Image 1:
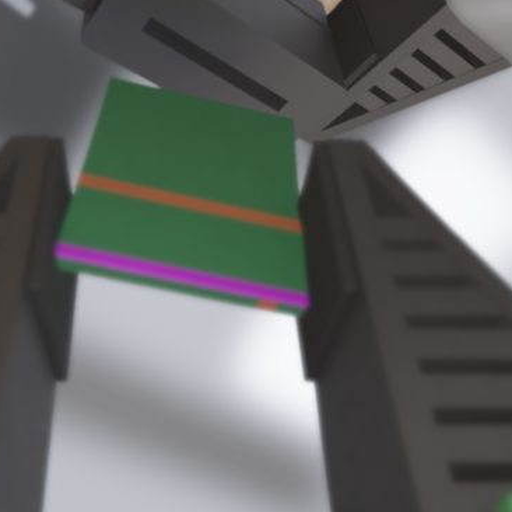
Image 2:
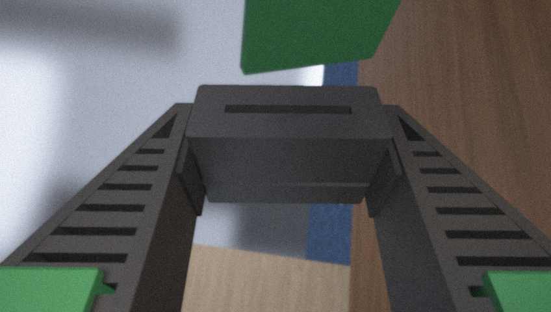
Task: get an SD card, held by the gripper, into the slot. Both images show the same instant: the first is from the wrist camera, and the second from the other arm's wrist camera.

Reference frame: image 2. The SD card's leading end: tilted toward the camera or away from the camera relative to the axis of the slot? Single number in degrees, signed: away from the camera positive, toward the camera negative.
+3

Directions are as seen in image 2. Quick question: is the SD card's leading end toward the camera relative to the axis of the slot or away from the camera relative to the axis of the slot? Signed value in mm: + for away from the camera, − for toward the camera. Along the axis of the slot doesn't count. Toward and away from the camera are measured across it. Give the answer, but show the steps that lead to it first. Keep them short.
Image 2: leading end at (310, 63), slot at (288, 109)
Image 1: leading end at (201, 104), slot at (219, 68)
Let g be the gap along the axis, d the offset away from image 2's camera, and s the offset to the right in image 2
s ≈ 3.3 mm
In image 2 it looks 7.7 mm out along the axis: 0.75 g + 0.66 d - 0.03 s = 7.7
In image 1 it looks -2.6 mm across the axis (right is positive): -0.73 d - 0.68 s = -2.6
Solving: g = 10.0 mm, d = 0.5 mm
Final answer: +0.5

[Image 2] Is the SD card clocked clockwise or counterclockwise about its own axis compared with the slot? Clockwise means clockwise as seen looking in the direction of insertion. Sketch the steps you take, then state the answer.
Across its leading end, its midline runs from (241, 72) to (368, 55)
Matched to the slot, that would run from (238, 52) to (378, 73)
So it's rolled about 23° counterclockwise
Final answer: counterclockwise

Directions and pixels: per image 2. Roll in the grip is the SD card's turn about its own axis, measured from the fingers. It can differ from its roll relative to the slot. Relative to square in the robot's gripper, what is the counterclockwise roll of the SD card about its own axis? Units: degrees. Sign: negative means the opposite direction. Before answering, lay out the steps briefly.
Across its leading end, its midline runs from (241, 72) to (368, 55)
Square in the fingers, that would run from (247, 81) to (361, 48)
So it's rolled about 10° clockwise
Final answer: -10

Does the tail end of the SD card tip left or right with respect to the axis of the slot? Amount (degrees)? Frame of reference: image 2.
right, 9°

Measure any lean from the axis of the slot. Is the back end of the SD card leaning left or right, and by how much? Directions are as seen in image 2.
Right, 9°

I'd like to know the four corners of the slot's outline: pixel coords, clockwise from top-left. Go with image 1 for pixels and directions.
(150, 17), (288, 101), (277, 112), (141, 30)

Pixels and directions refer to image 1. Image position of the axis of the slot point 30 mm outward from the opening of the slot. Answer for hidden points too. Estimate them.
(231, 233)

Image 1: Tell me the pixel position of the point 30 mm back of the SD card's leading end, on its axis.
(182, 272)

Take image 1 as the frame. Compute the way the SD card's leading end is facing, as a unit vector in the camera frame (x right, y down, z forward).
[0.09, -0.71, 0.69]

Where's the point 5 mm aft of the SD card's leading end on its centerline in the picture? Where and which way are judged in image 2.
(319, 35)

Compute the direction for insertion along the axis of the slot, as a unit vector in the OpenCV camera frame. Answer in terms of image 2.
[-0.01, 0.63, 0.77]

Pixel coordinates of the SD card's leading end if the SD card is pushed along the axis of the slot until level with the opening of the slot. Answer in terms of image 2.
(305, 108)

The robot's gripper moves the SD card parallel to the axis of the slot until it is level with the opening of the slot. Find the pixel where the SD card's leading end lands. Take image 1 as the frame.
(199, 57)
